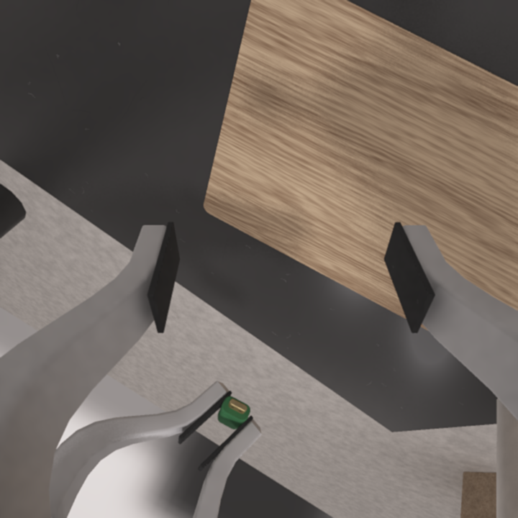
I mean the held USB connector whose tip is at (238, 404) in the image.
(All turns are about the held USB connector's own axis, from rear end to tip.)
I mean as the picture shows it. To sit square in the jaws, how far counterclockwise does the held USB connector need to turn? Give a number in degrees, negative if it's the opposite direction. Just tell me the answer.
-22
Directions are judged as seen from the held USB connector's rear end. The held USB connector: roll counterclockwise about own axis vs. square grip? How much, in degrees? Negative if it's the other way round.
-22
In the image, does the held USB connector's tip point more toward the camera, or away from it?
toward
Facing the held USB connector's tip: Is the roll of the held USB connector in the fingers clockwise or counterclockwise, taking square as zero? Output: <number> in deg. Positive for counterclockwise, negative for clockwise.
22
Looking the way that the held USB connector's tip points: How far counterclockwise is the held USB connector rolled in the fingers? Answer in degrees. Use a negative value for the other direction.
-22
